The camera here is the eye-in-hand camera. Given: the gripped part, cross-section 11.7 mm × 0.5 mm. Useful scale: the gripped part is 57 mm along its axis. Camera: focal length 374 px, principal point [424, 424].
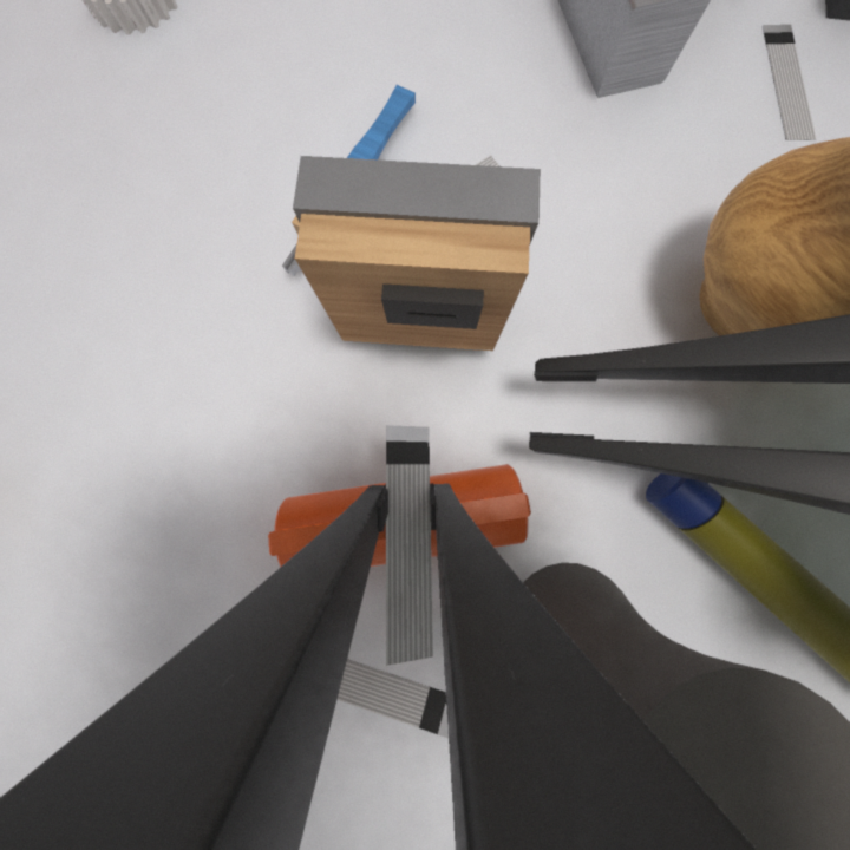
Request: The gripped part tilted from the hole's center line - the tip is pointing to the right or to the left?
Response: left
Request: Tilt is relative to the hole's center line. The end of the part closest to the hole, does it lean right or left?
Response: It leans left.
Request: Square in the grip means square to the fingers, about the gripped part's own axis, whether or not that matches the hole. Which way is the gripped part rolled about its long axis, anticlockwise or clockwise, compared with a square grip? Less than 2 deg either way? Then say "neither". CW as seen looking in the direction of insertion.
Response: clockwise
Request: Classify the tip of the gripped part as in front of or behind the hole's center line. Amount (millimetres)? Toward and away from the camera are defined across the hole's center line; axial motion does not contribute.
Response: 8 mm behind
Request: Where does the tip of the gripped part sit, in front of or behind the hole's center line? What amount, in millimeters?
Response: 8 mm behind
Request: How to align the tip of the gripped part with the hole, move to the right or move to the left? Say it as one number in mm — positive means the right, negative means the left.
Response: 4
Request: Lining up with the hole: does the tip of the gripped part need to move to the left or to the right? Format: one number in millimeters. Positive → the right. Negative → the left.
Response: 4
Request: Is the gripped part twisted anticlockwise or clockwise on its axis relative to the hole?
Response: clockwise
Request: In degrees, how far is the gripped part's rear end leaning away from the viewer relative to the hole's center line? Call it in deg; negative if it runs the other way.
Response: 0.2
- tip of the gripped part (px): [407, 426]
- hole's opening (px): [431, 315]
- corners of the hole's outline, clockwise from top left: [407, 312], [456, 315], [455, 317], [407, 314]
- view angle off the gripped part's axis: 80.6 deg
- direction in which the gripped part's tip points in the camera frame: [-0.02, -0.99, 0.17]
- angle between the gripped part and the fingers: 72.8 deg
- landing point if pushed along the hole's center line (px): [416, 326]
